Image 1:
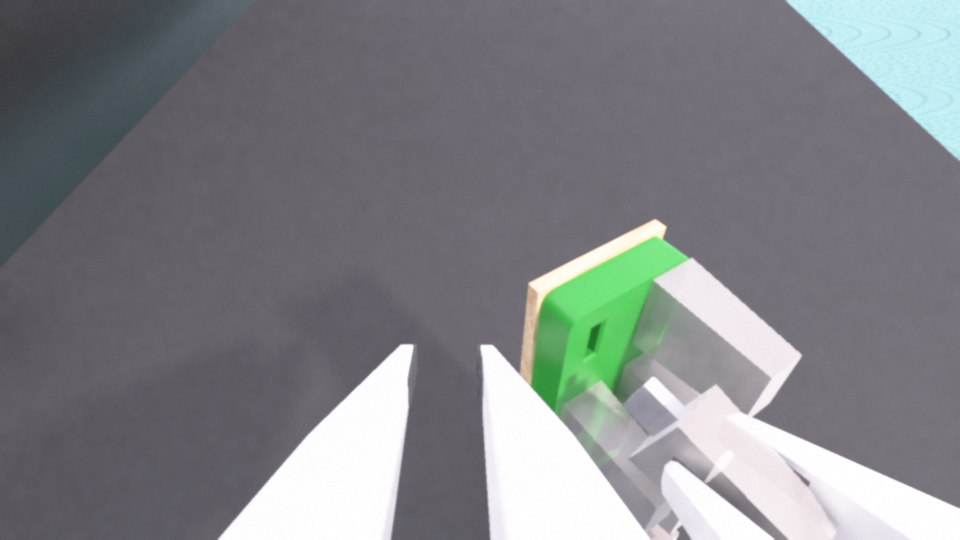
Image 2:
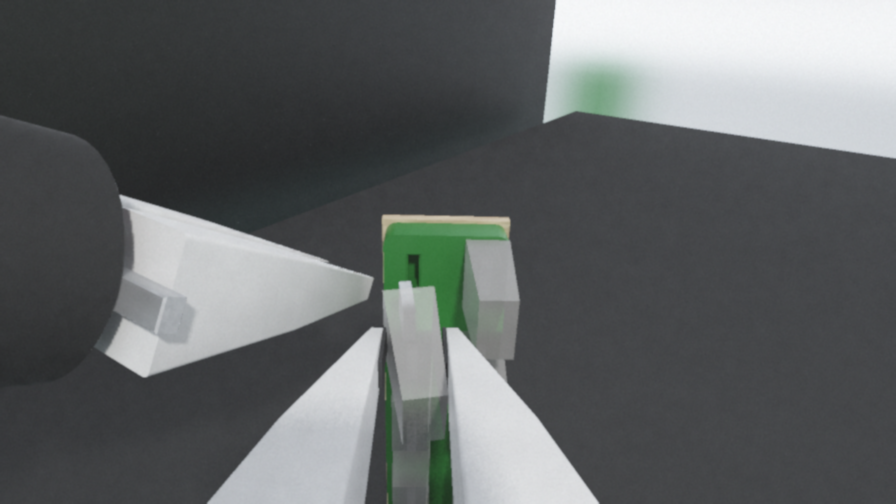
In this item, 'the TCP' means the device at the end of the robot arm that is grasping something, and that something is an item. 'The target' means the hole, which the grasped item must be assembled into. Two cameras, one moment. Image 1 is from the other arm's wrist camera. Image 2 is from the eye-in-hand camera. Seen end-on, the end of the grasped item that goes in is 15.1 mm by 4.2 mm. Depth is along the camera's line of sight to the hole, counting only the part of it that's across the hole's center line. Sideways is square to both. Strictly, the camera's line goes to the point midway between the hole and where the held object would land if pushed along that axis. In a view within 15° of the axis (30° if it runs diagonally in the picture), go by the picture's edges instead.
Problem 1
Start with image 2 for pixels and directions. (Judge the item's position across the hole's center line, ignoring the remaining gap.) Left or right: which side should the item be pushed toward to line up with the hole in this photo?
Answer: right
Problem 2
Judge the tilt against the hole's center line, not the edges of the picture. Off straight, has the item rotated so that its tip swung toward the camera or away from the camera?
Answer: Toward the camera
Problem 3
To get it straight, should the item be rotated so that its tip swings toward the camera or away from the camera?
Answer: Away from the camera
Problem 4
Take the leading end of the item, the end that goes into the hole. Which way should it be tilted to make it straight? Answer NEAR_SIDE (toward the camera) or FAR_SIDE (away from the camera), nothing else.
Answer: FAR_SIDE
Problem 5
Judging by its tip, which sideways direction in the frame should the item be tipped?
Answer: Right
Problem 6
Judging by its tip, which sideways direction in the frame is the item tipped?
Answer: Left
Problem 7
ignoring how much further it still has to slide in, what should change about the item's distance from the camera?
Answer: make it farther
